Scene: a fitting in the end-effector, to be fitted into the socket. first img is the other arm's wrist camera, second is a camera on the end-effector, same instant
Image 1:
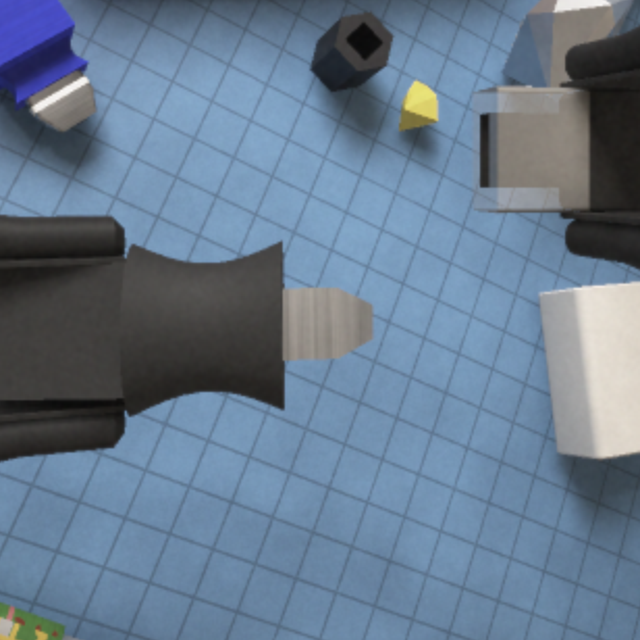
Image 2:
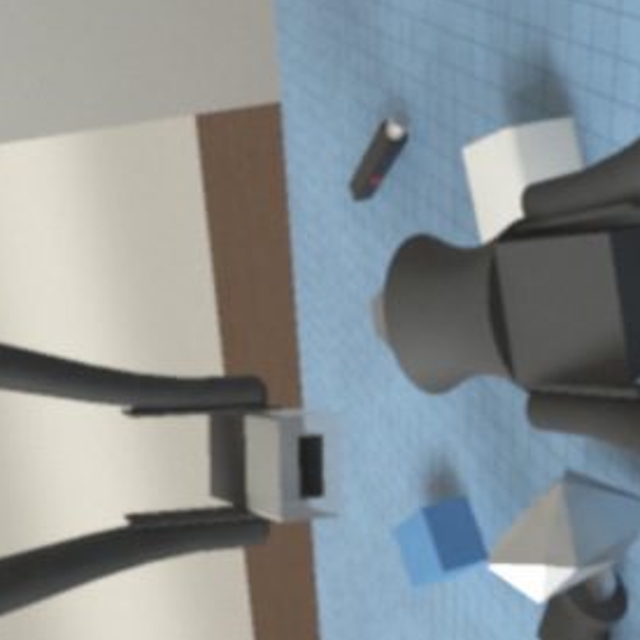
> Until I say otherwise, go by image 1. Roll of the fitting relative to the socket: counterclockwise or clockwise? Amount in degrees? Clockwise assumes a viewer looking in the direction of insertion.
9° counterclockwise
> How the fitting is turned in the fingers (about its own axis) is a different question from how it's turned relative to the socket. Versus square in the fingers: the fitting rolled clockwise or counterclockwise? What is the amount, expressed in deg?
9° counterclockwise
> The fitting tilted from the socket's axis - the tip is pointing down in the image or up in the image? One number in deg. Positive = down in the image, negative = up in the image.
0
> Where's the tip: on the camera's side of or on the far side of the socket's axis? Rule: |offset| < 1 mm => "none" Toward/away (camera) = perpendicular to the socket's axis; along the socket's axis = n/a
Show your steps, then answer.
Image 1: tip at [372, 321], socket at [484, 150]
Image 2: tip at [377, 317], socket at [311, 466]
Let g be the gap along the axis, d the offset away from image 1's camera, and s the offset downward in image 1
s ≈ 32.8 mm
In image 1 it looks 21.6 mm out along the axis: 0.95 g + 0.31 d - 0.03 s = 21.6
In image 2 it looks 6.7 mm out along the axis: 0.46 g + 0.83 d - 0.3 s = 6.7
Solving: g = 21.1 mm, d = 8.2 mm
Final answer: Far side
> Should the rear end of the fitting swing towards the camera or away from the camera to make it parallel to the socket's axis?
Towards
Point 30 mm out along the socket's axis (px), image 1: [331, 149]
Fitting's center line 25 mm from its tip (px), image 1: [243, 325]
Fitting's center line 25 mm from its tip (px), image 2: [457, 312]
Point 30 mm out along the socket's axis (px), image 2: [378, 482]
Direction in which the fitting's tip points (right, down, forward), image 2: [-0.58, 0.04, 0.82]
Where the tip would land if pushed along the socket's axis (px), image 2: [330, 319]
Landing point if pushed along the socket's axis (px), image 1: [475, 317]
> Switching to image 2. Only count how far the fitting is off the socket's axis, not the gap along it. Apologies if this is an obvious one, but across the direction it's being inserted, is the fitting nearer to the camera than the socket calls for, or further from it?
further
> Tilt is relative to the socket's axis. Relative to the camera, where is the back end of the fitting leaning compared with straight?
Away from the camera
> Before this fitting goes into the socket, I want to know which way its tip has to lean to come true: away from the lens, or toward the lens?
Away from the lens
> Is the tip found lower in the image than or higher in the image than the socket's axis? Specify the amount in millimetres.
33.8 mm higher
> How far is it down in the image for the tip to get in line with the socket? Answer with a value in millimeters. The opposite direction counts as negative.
33.8
